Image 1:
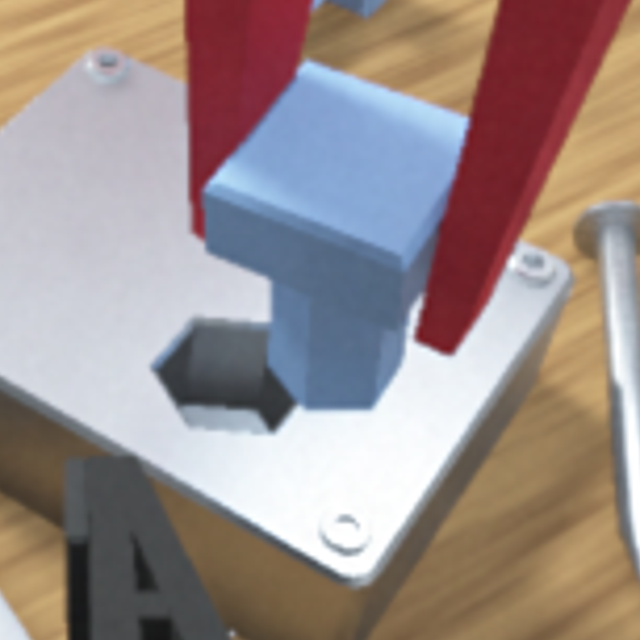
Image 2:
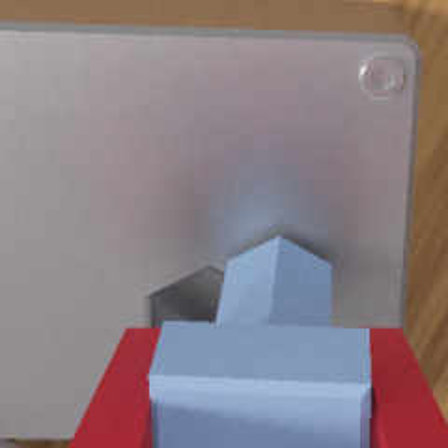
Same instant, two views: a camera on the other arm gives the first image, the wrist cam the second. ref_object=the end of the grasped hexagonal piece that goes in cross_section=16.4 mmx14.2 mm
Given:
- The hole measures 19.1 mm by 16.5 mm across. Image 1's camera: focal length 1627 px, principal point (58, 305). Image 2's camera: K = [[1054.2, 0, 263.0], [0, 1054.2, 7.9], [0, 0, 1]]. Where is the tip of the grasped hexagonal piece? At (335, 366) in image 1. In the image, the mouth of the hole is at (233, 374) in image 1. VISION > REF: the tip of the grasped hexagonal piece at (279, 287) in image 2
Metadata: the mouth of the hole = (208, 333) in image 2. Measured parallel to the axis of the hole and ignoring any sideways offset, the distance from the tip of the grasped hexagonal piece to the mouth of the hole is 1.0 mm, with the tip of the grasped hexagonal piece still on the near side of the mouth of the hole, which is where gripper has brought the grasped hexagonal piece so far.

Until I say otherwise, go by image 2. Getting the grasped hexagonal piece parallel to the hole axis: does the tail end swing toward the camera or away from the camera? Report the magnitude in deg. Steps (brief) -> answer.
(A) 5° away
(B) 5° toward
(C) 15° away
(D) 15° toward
If it were straight, the grasped hexagonal piece would be seen about 27° from end-on
It's seen about 32° from end-on
Its tail end leans 32 - 27 = 5° away from the camera, so its tip points toward the camera
So: B
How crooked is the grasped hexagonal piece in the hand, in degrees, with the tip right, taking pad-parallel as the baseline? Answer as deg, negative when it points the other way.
4
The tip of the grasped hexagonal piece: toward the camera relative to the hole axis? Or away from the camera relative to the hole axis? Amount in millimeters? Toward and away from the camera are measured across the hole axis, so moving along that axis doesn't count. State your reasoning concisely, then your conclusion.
Image 2: tip at (279, 287), hole at (208, 333)
Image 1: tip at (335, 366), hole at (233, 374)
Let g be the gap along the axis, d the offset away from image 2's camera, and s the offset to the right in image 2
s ≈ 9.8 mm
In image 2 it looks -7.0 mm out along the axis: 0.49 g + 0.87 d - 0.06 s = -7.0
In image 1 it looks 3.2 mm out along the axis: 0.65 g - 0.7 d - 0.31 s = 3.2
Solving: g = 1.0 mm, d = -8.0 mm
So: Toward, 8.0 mm
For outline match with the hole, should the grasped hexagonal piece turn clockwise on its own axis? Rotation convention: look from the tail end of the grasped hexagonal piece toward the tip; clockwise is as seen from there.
Yes
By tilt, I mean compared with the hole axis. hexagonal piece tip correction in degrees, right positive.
-4
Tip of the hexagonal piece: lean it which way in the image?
Left
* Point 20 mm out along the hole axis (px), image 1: (253, 261)
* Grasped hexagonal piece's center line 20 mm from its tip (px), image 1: (344, 258)
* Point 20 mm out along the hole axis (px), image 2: (199, 416)
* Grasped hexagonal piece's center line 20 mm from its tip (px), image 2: (269, 378)
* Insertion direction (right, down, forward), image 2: [0.00, -0.21, 0.98]
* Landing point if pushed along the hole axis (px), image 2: (279, 283)
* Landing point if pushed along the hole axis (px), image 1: (334, 371)
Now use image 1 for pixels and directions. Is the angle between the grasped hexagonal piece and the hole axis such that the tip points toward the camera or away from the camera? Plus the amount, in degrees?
Away, 4°
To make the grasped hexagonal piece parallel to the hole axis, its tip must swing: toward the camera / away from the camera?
Toward
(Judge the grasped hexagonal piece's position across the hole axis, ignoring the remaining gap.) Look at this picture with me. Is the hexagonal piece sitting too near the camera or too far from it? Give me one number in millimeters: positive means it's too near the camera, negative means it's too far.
-3.9 mm
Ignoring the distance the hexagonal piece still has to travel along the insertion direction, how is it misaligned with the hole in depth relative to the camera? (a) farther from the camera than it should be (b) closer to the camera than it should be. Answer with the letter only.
a
